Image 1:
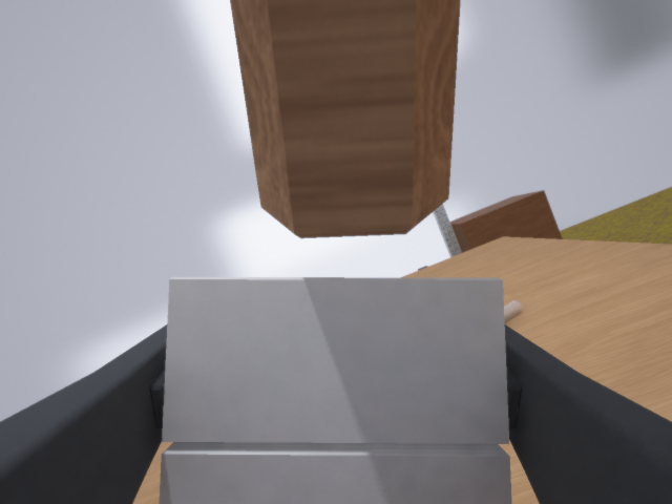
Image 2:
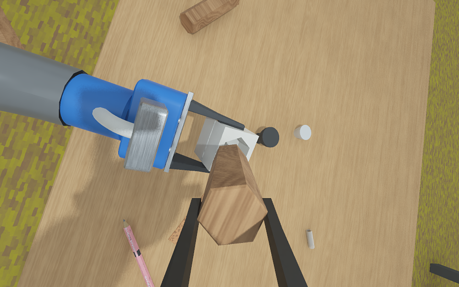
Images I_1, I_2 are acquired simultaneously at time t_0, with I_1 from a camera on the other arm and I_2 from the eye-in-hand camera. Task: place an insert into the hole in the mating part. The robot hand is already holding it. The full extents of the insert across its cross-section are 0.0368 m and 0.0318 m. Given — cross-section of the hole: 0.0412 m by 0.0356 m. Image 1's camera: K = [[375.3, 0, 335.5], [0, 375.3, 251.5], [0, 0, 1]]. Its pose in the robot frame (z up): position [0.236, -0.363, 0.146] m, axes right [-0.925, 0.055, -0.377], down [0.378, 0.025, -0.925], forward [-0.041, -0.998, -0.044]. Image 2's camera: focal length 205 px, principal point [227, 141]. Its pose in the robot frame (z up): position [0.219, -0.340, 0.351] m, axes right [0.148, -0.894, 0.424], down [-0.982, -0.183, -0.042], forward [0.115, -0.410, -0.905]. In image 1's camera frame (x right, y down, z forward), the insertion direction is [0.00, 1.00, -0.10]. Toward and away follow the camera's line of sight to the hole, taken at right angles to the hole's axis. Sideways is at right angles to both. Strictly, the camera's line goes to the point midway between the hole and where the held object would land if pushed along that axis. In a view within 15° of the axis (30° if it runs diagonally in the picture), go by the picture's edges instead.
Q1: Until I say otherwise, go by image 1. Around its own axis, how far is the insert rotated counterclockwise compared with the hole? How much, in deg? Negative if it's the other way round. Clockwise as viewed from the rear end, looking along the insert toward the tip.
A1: -3
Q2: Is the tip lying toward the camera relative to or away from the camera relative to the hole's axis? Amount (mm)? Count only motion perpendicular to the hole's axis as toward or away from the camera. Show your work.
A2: Image 1: tip at [353, 209], hole at [336, 280]
Image 2: tip at [229, 159], hole at [234, 153]
Let g be the gap along the axis, d the offset away from image 1's camera, and s the offset to the right in image 1
s ≈ 3.6 mm
In image 1 it looks 14.1 mm out along the axis: 1.0 g - 0.02 d = 14.1
In image 2 it looks 0.0 mm out along the axis: 0.62 g + 0.72 d + 0.3 s = 0.0
Solving: g = 13.8 mm, d = -13.4 mm
So: Toward, 13.4 mm
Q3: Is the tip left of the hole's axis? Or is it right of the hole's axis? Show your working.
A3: Tip at [353, 209], hole at [336, 280]
Gap along the axis ≈ 13.8 mm
Pushed straight in, it lands at [353, 279]
Its miss has a component of 17.0 px right
Scale that way ≈ 4.74 px/mm
Offset = 17.0 / 4.74 = 3.6 mm
So: Right
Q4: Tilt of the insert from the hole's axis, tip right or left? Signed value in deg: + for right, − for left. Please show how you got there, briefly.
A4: Tip at [353, 209]
30 mm back along its center line: [345, 34]
If it were straight, that would be at [353, 64]
The difference has a component of 9.0 px left
At about 5.41 px/mm, that's 9.0 / 5.41 = 1.7 mm
Its rear end leans asin(1.7 / 30) = 3° that way, so its tip points right
So: 3
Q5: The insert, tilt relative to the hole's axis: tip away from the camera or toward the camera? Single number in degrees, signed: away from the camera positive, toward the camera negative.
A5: 30
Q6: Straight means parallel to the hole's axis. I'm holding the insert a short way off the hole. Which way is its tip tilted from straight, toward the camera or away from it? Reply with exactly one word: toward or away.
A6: away
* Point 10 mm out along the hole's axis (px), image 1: [336, 237]
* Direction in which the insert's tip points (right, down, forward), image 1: [0.06, 0.91, 0.40]
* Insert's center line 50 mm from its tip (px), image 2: [230, 173]
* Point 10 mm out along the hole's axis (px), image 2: [238, 156]
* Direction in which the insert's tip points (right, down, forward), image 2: [0.00, -0.16, 0.99]
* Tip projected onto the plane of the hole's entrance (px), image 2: [224, 153]
